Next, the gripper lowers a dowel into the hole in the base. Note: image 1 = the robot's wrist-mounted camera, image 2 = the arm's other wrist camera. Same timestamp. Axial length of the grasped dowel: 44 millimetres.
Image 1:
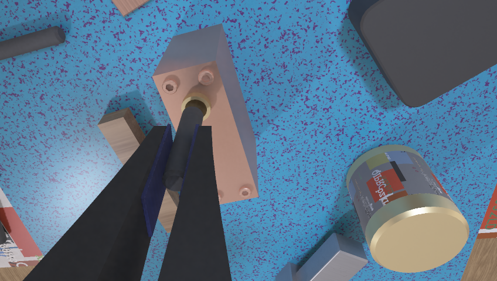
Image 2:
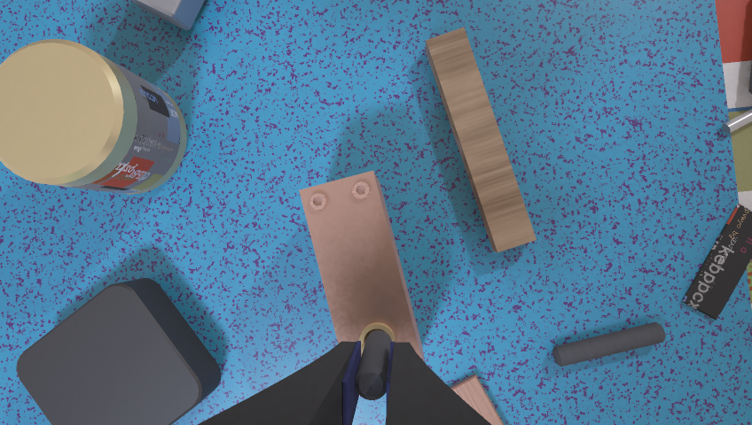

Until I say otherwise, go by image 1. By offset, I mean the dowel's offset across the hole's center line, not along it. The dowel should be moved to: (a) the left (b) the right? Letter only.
b

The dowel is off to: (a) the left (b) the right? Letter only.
a

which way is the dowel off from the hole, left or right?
left

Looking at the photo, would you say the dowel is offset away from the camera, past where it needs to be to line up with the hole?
Yes
